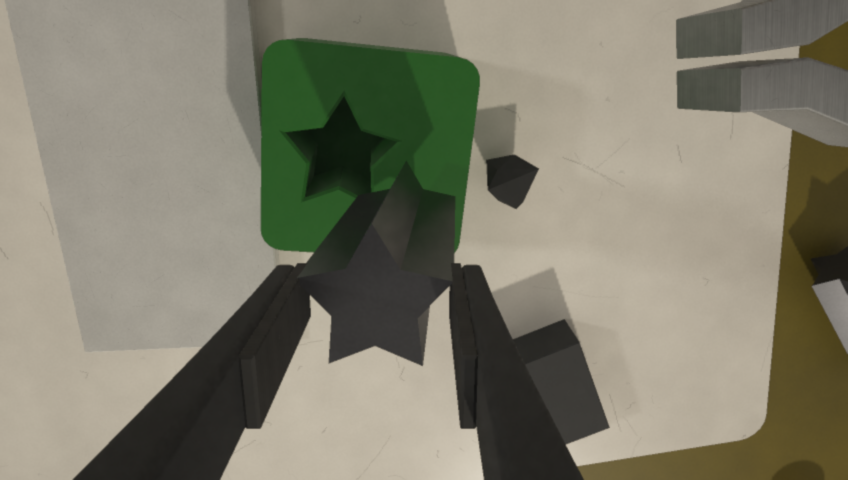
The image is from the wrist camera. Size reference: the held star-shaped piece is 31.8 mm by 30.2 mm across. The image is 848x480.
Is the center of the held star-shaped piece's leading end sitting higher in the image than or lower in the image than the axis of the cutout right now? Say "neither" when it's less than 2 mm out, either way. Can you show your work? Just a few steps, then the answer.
Leading end at (406, 211), cutout at (340, 155)
Gap along the axis ≈ 13.3 mm
Pushed straight in, it lands at (404, 200)
Its miss has a component of 45.6 px down in the image
Scale that way ≈ 2.85 px/mm
Offset = 45.6 / 2.85 = 16.0 mm
Final answer: lower
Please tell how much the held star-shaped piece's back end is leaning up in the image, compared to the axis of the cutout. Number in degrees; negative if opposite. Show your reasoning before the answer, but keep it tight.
Leading end at (406, 211)
50 mm back along its center line: (390, 258)
If it were straight, that would be at (417, 269)
The difference has a component of 10.3 px up in the image
At about 3.75 px/mm, that's 10.3 / 3.75 = 2.7 mm
Its back end leans asin(2.7 / 50) = 3° that way, so its leading end points down in the image
Final answer: 3
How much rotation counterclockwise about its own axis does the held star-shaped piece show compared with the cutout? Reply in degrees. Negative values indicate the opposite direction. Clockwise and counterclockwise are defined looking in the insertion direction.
6
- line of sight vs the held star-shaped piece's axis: 14°
